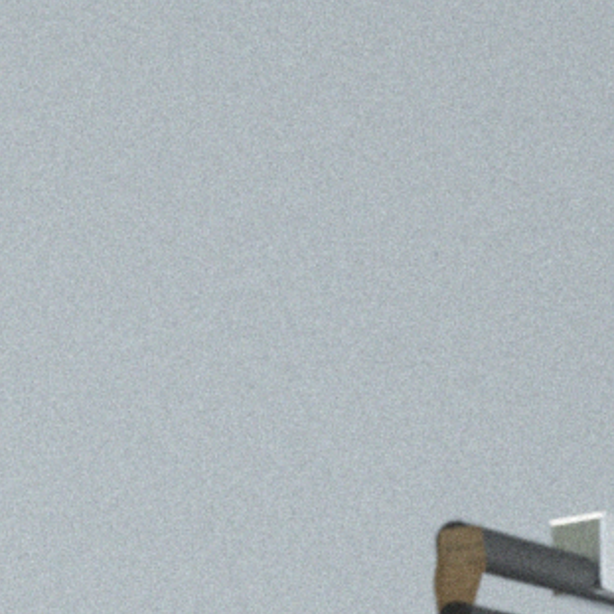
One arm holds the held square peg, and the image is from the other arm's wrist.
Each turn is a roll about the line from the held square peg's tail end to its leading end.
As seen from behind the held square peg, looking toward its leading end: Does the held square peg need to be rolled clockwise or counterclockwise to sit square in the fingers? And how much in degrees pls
counterclockwise, 7°
